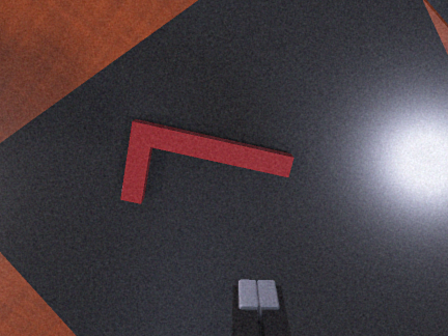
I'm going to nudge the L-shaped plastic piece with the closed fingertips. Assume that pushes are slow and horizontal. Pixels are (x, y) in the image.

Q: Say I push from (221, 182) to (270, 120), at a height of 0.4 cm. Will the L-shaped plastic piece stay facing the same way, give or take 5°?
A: No.
